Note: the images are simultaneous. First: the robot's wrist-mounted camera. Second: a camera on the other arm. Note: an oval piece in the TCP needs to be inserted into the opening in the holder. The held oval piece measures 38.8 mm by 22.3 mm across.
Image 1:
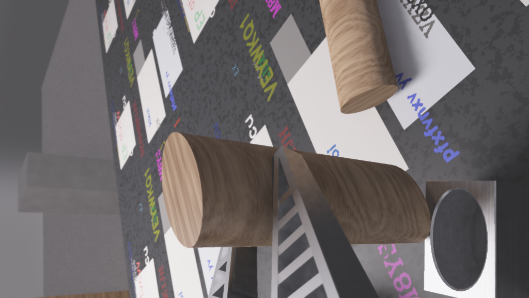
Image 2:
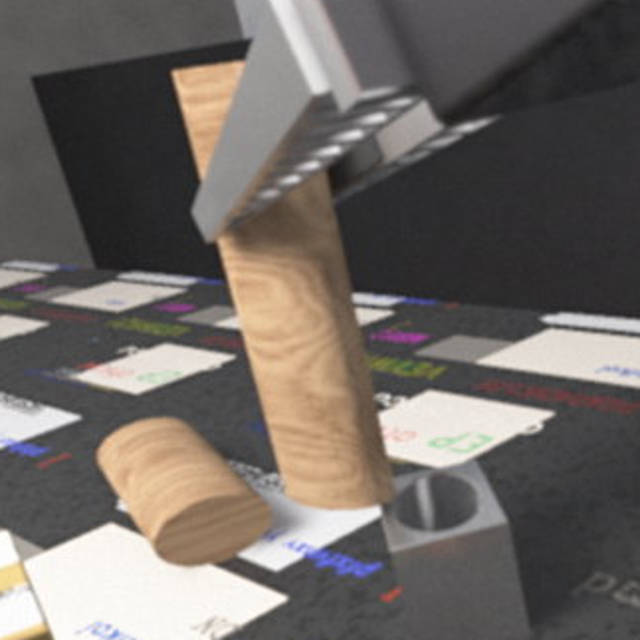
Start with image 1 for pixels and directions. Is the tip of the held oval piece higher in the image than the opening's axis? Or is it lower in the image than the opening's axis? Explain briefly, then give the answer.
Leading end at [401, 202], opening at [457, 238]
Gap along the axis ≈ 3.8 mm
Pushed straight in, it lands at [406, 202]
Its miss has a component of 34.3 px toward the top of the picture
Scale that way ≈ 2.38 px/mm
Offset = 34.3 / 2.38 = 14.4 mm
So: higher
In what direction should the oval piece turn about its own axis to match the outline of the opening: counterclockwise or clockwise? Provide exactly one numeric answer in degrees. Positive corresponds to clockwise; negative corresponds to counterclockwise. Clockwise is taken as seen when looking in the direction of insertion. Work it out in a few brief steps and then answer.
Across its leading end, its midline runs from [381, 168] to [423, 240]
Matched to the opening, that would run from [402, 159] to [400, 245]
So it's rolled about 36° counterclockwise
So: 36
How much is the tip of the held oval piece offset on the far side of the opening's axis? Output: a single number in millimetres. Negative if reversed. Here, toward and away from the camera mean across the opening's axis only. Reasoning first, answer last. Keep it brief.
Image 1: leading end at [401, 202], opening at [457, 238]
Image 2: leading end at [339, 490], opening at [436, 500]
Let g be the gap along the axis, d the offset away from image 1's camera, and s the offset downward in image 1
s ≈ -14.4 mm
In image 1 it looks 21.4 mm out along the axis: 0.5 g + 0.86 d + 0.06 s = 21.4
In image 2 it looks 8.2 mm out along the axis: 0.92 g - 0.04 d - 0.39 s = 8.2
Solving: g = 3.8 mm, d = 23.7 mm
So: 23.7
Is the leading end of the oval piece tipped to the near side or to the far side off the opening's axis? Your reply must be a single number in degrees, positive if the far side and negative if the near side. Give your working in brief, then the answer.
If it were straight, the oval piece would be seen about 36° from end-on
It's seen about 35° from end-on
Its rear end leans 36 - 35 = 1° to the near side, so its leading end points to the far side
So: 1
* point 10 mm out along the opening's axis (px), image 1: [443, 238]
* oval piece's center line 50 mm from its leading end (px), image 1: [320, 196]
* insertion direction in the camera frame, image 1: [0.80, 0.11, 0.58]
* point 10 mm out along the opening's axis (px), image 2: [428, 466]
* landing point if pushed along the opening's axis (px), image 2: [343, 503]
